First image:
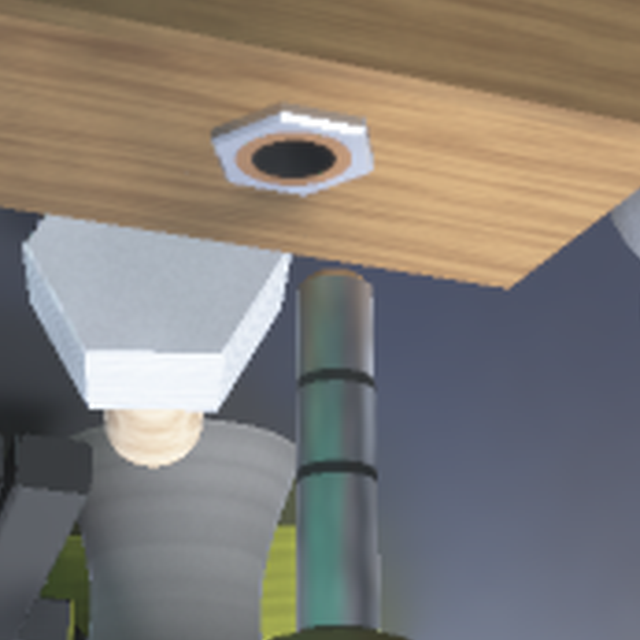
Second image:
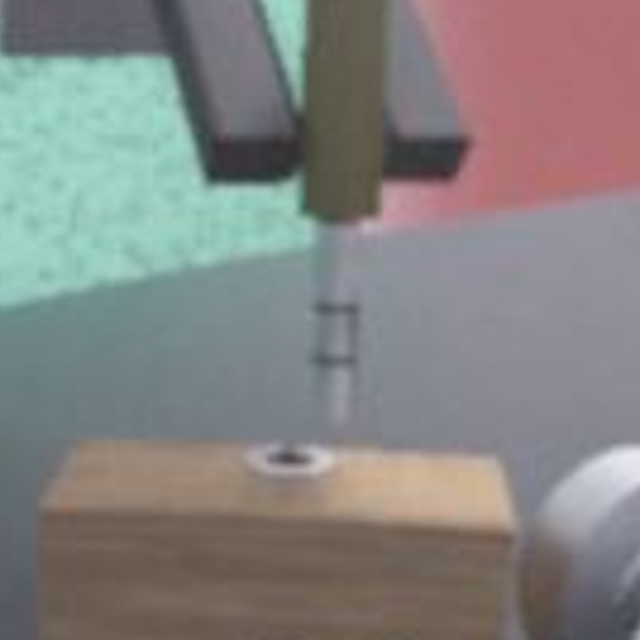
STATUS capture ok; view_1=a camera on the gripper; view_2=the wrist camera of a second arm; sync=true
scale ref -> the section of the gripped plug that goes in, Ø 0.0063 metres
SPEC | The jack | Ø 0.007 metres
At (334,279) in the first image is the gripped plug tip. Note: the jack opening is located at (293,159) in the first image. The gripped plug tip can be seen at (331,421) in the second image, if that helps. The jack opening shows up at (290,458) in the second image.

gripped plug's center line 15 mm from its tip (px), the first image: (336,453)
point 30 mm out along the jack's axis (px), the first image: (296,521)
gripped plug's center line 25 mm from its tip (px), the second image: (337,249)
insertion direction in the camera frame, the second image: [-0.04, 0.91, 0.41]
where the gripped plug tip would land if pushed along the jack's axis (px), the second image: (329,471)
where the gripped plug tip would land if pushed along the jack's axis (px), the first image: (332,198)
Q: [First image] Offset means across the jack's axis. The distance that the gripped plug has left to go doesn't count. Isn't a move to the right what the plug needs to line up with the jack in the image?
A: No
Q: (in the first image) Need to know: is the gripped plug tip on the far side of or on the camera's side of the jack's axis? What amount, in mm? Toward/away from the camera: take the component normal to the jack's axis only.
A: 7.5 mm to the far side
